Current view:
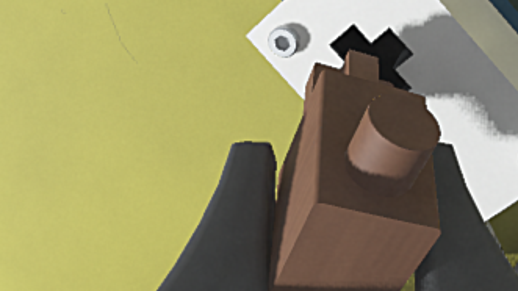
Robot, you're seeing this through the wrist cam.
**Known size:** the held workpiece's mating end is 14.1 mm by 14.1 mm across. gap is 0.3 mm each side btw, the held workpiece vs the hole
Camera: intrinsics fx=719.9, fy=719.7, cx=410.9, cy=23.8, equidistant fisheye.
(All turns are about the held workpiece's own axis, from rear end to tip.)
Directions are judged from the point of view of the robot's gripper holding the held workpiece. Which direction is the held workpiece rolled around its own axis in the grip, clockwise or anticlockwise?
clockwise
